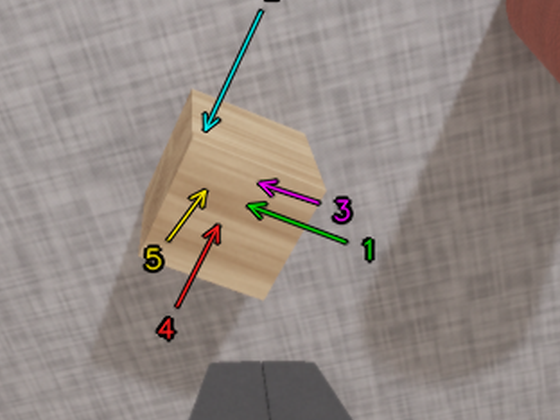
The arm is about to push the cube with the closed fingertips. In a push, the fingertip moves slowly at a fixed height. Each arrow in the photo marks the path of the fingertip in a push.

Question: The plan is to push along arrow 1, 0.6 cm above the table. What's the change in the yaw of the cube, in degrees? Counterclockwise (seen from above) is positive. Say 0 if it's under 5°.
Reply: -24
